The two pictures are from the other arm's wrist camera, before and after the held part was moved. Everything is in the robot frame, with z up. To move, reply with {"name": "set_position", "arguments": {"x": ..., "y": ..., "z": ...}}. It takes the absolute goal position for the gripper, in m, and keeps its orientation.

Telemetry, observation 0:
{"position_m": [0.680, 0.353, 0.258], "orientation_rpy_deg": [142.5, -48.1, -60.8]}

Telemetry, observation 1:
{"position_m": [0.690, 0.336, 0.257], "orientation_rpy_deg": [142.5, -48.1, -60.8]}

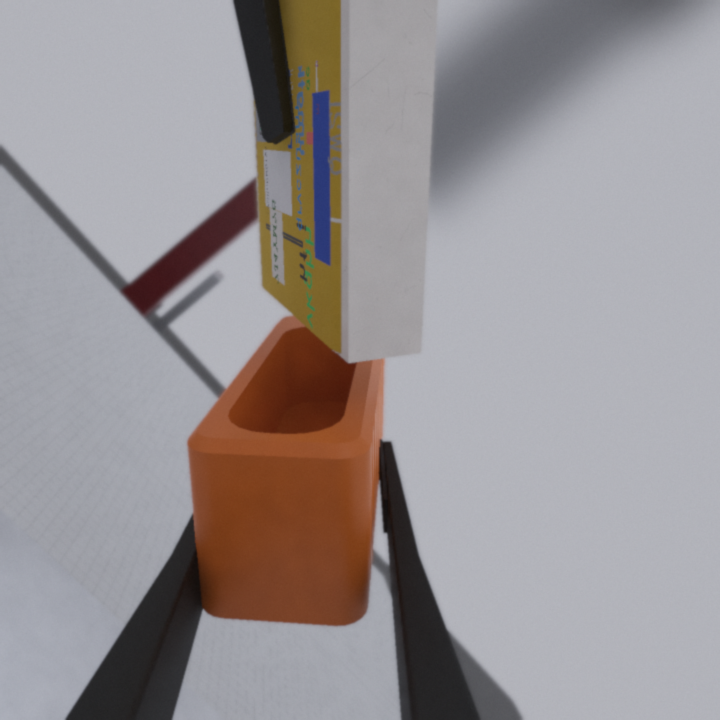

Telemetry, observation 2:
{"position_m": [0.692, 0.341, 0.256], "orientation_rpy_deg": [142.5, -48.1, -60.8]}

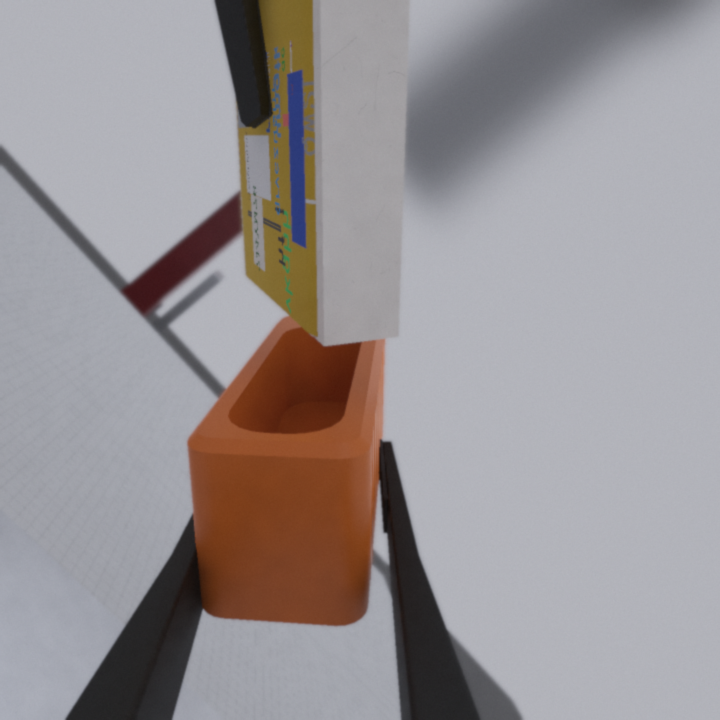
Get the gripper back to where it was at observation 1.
{"name": "set_position", "arguments": {"x": 0.690, "y": 0.336, "z": 0.257}}
